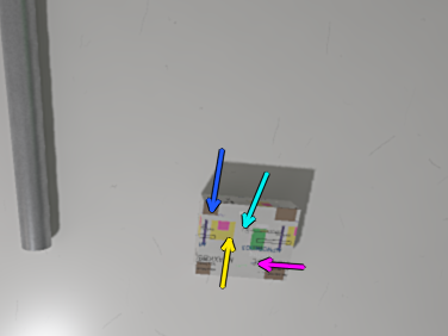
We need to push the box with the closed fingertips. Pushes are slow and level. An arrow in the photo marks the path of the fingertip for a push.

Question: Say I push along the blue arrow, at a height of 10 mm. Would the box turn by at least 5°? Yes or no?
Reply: Yes
